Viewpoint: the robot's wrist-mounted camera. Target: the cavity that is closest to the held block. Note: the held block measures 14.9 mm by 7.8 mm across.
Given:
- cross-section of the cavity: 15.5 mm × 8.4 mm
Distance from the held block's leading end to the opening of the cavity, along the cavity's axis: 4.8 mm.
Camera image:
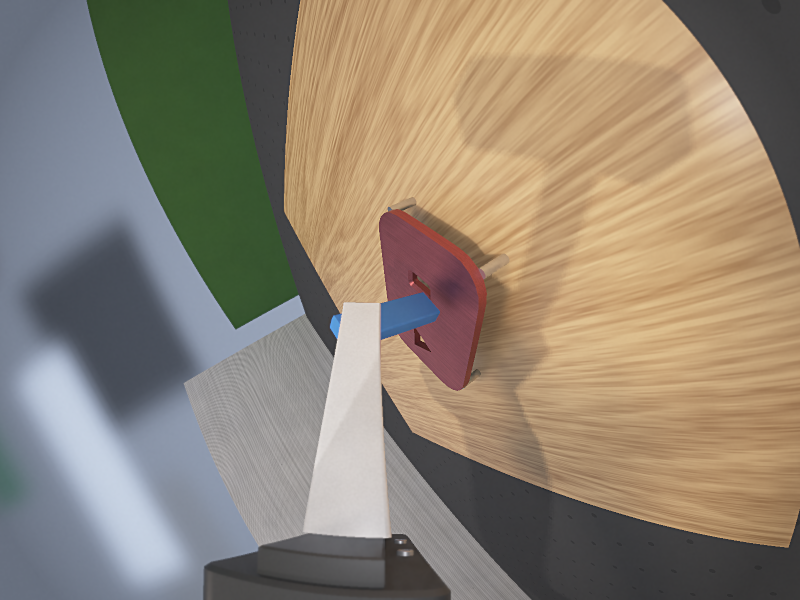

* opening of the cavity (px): [419, 285]
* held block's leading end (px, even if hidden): [429, 306]
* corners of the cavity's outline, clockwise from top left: [409, 271], [428, 287], [428, 298], [410, 283]
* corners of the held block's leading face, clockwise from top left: [424, 293], [439, 311], [435, 319], [420, 301]
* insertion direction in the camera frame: [0.81, -0.47, 0.36]
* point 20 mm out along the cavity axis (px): [388, 302]
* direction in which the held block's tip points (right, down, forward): [0.78, -0.21, 0.60]
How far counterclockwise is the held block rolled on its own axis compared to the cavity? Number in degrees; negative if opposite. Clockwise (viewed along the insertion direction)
-9
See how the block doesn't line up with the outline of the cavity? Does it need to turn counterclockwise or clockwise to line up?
counterclockwise
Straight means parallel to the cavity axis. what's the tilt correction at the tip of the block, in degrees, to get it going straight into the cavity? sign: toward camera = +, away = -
+17°
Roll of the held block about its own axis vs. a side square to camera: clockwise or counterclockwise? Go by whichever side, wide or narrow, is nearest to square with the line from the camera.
counterclockwise
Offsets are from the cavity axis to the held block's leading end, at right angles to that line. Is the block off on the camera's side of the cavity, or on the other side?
the camera's side
